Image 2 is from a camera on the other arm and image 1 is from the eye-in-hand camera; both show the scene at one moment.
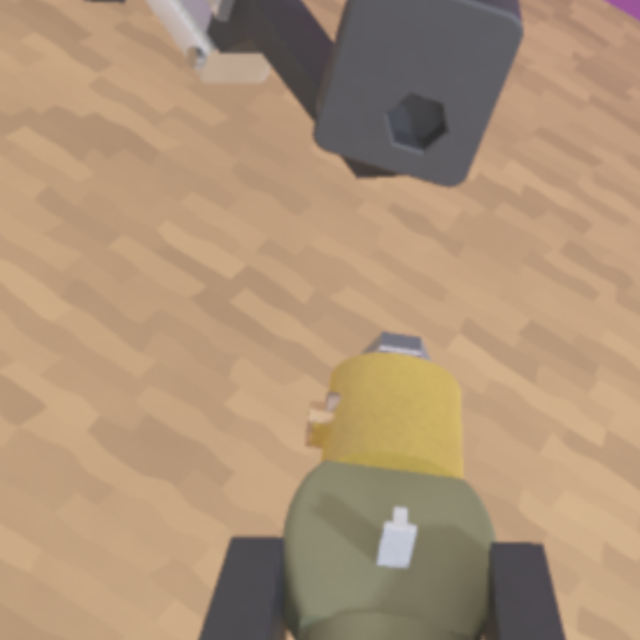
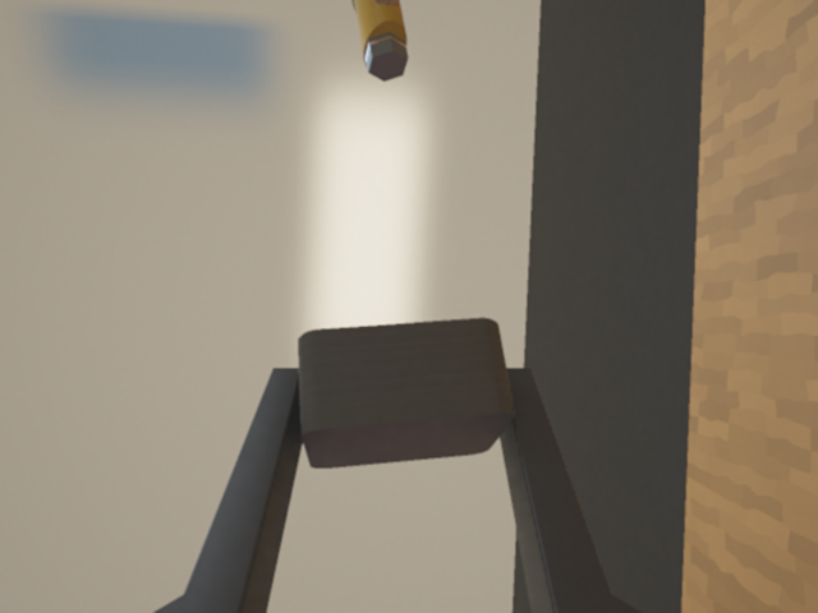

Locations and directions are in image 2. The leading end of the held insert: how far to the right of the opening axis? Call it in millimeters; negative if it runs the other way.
-0.7
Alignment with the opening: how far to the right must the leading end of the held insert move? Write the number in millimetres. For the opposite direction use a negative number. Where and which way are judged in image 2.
0.7
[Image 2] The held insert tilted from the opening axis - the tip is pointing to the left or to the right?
Right
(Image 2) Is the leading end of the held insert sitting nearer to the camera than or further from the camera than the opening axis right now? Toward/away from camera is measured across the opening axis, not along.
Nearer
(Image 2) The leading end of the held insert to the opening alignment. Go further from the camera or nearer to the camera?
Further
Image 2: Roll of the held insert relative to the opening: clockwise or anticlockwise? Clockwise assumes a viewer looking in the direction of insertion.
Anticlockwise
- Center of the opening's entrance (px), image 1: x=416, y=124
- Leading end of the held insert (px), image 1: x=396, y=360
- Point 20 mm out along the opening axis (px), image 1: x=415, y=183
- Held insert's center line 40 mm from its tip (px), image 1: x=386, y=600
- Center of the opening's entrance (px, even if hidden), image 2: x=429, y=356
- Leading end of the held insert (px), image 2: x=388, y=66
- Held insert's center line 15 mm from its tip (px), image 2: x=379, y=17
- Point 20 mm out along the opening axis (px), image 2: x=416, y=259
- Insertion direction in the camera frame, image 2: [0.11, 0.90, -0.42]
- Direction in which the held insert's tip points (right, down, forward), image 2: [0.15, 0.90, -0.40]
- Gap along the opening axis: 67.5 mm
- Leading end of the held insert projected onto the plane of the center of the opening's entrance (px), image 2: x=424, y=351
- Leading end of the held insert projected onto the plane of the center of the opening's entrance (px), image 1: x=404, y=114
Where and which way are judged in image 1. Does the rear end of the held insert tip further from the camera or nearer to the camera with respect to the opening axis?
Nearer
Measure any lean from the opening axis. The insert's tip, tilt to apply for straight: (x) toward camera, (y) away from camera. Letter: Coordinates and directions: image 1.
x
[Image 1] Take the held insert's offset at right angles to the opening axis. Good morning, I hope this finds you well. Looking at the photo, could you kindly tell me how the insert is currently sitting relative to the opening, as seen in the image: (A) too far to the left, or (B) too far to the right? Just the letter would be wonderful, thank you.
A
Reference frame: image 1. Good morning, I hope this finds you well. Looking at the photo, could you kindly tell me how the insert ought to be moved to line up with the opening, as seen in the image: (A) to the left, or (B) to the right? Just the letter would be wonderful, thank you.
B
